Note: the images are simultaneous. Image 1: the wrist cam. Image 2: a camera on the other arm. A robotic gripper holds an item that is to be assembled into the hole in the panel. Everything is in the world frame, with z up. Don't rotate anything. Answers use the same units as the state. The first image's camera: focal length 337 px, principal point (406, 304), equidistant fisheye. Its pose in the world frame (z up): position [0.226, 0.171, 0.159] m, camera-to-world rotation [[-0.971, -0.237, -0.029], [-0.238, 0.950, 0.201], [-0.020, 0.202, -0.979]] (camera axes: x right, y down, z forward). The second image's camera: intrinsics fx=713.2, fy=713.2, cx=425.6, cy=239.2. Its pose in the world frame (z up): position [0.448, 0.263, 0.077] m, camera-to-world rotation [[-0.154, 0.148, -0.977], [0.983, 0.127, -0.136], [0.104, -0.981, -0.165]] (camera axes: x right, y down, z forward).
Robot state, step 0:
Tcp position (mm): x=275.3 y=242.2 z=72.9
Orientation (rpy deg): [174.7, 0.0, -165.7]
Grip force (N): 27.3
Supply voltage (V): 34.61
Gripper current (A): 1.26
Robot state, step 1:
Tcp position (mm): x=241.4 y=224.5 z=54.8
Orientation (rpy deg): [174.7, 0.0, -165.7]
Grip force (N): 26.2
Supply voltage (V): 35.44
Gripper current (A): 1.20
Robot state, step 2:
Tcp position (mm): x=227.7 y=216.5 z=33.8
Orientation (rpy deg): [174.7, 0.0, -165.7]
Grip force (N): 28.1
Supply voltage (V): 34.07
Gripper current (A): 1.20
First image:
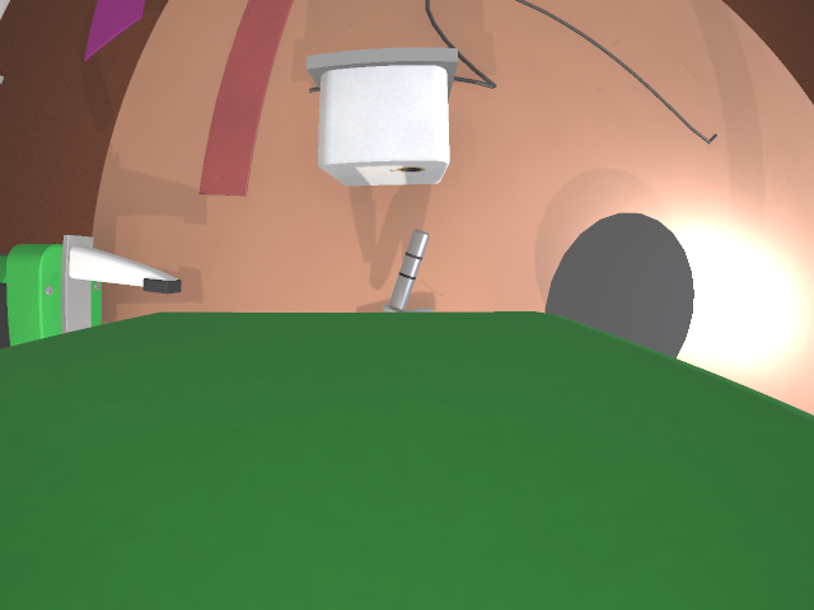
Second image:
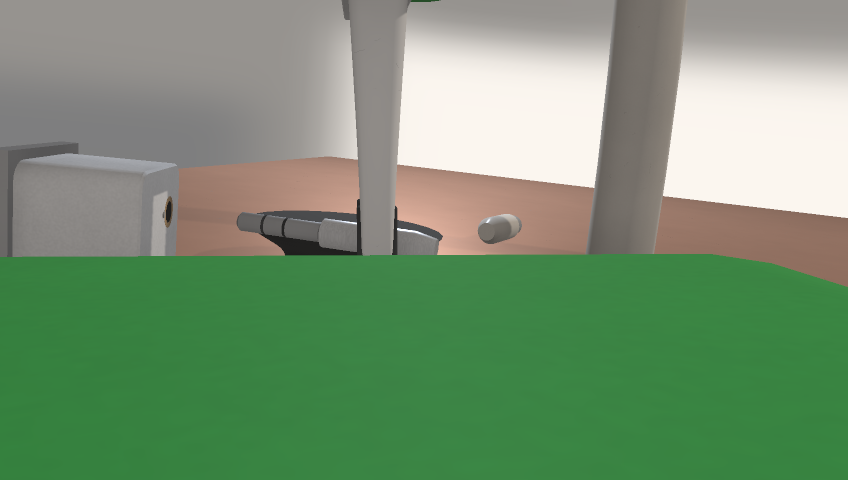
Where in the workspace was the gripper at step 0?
x=275.3 y=242.2 z=72.9
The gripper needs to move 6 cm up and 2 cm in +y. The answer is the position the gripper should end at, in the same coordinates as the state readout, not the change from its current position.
x=227.7 y=236.5 z=93.8
